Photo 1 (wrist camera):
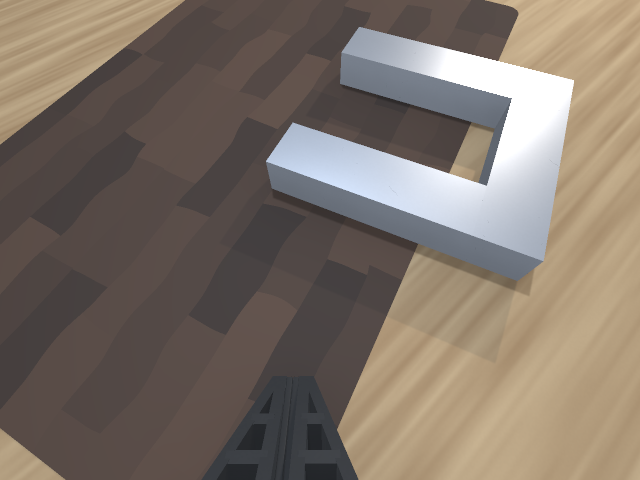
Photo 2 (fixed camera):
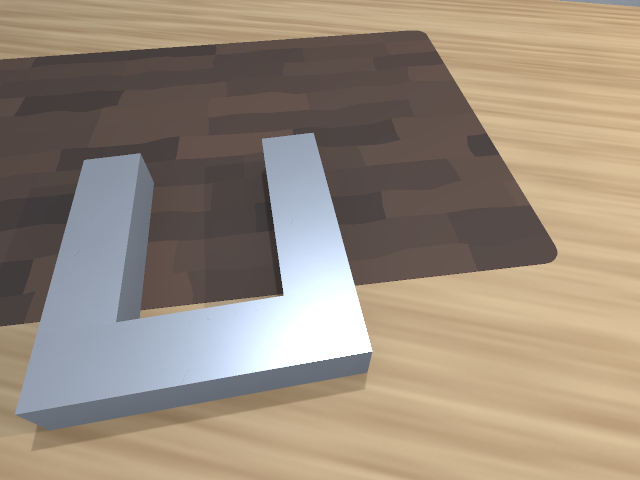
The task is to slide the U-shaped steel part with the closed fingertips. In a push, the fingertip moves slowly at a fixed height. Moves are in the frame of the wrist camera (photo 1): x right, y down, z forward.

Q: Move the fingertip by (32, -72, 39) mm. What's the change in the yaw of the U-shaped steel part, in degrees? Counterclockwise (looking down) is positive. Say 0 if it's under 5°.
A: -6

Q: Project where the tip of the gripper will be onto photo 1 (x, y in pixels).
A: (373, 182)

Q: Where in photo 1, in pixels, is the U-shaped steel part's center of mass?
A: (443, 139)

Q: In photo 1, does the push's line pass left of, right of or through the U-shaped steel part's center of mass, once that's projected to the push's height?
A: Left of it
